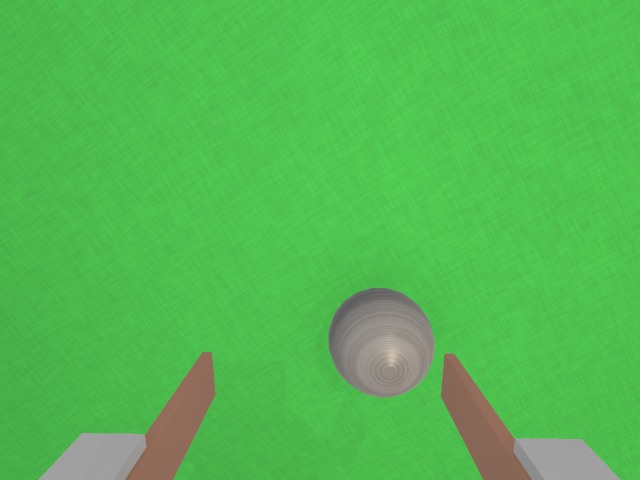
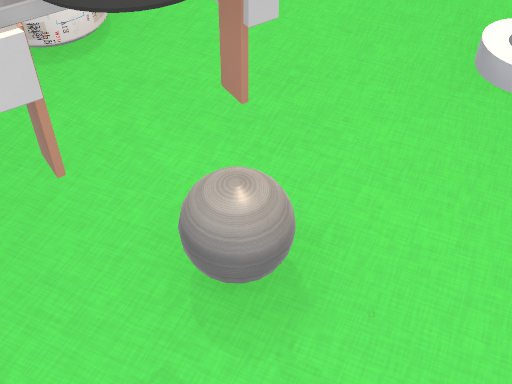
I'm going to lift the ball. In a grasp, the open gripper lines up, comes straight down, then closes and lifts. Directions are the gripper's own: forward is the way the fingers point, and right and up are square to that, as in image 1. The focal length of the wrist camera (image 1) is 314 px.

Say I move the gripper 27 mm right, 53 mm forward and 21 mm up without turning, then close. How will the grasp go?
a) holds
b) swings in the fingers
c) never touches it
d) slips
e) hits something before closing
c
